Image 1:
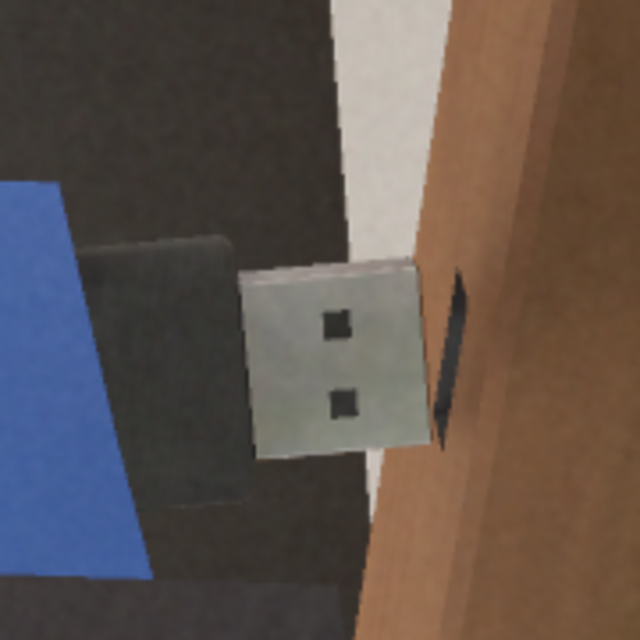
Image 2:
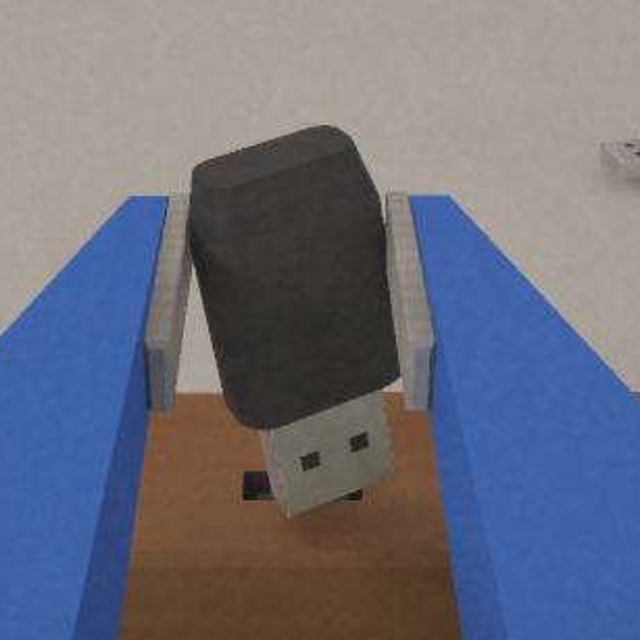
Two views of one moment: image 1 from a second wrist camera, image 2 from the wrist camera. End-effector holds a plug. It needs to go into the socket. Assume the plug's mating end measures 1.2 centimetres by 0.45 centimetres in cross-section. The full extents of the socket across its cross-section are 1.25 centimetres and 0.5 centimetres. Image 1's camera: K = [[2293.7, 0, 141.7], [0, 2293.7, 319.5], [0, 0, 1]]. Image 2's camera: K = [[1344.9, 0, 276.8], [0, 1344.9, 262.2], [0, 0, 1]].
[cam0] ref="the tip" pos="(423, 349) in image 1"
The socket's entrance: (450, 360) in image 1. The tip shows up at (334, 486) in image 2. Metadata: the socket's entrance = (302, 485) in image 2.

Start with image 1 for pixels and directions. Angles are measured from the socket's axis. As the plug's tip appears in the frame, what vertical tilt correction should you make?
Tip tilted down

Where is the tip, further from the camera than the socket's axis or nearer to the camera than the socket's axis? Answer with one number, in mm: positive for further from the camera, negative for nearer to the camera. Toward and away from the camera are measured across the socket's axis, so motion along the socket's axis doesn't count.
-4.9

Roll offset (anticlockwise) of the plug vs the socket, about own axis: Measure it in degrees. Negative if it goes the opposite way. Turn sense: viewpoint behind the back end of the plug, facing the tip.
22

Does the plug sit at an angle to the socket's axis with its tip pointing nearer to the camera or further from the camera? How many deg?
nearer, 5 deg

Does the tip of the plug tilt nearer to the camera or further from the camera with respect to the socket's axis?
nearer

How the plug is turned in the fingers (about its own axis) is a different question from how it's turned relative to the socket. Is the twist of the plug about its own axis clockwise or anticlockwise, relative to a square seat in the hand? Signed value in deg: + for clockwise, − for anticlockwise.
-22

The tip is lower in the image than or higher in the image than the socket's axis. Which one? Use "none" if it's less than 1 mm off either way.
none

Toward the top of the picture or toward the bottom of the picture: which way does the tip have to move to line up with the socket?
down
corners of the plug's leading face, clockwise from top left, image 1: (413, 255), (420, 266), (434, 445), (427, 429)
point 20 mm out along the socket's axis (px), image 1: (159, 348)
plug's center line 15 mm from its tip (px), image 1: (198, 370)
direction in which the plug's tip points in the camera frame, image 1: [0.99, -0.10, -0.03]
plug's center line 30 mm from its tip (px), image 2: (285, 224)
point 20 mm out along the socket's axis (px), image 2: (302, 320)
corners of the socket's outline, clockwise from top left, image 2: (243, 470), (361, 470), (363, 500), (241, 500)
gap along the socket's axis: 2.7 mm
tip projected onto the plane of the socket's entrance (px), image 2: (334, 507)
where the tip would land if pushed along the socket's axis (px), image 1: (464, 351)

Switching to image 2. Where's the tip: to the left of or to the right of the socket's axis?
right

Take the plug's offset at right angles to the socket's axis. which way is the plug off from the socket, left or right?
right
